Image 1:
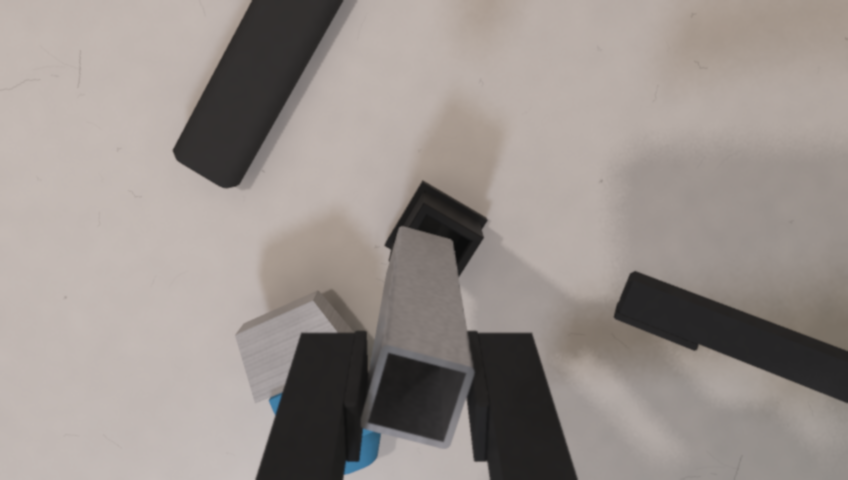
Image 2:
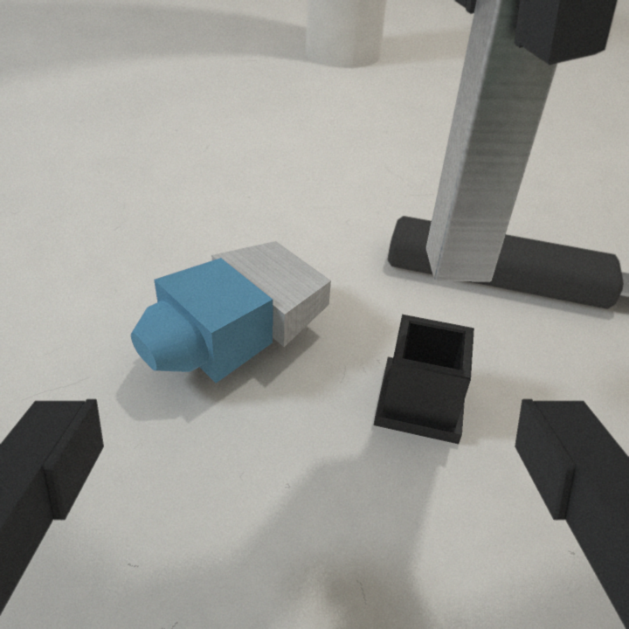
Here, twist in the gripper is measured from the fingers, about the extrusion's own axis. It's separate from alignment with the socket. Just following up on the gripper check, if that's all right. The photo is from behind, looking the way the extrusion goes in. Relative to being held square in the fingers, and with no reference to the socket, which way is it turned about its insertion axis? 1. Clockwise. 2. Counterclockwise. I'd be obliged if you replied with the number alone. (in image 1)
1

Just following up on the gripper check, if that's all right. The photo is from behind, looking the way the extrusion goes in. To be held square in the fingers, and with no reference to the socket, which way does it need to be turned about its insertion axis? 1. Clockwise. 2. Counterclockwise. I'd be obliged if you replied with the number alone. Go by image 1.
2

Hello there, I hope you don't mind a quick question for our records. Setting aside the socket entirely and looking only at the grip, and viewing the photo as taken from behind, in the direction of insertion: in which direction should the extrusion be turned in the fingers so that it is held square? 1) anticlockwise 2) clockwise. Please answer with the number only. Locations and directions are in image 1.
1

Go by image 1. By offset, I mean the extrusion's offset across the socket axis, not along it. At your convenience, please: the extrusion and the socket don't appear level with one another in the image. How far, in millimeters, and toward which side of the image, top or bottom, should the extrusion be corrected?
Toward the bottom, 4 mm

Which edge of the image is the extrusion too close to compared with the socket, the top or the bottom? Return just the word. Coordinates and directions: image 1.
top

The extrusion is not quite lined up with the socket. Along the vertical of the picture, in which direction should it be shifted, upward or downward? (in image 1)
Downward

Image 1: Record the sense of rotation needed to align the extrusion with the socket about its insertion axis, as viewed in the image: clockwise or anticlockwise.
clockwise

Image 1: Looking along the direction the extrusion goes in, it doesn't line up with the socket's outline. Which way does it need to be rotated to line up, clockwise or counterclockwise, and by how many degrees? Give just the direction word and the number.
clockwise 15

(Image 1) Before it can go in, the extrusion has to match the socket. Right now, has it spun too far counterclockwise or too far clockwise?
counterclockwise

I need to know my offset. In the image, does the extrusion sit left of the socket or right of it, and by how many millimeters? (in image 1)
Left of it, 5 mm
